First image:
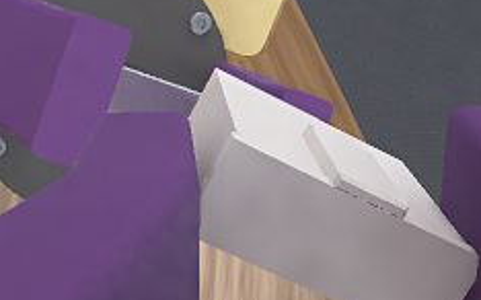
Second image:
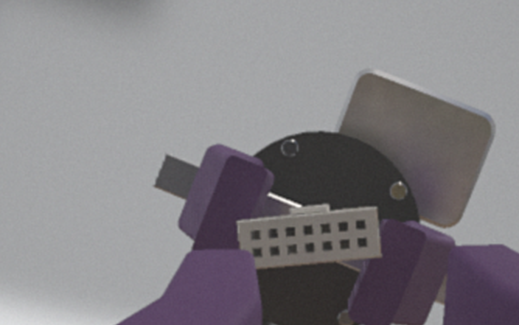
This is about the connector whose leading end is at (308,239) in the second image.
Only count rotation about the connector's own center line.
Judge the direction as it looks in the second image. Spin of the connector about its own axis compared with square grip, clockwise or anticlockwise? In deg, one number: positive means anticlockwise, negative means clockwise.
+28
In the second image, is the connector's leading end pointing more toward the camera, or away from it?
toward
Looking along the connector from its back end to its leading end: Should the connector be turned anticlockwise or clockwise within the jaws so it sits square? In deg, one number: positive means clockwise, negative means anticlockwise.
-28
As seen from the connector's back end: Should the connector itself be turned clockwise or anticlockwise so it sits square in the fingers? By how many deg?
28° anticlockwise
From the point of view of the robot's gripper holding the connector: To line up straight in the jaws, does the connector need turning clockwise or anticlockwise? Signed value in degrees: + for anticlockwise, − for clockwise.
+28
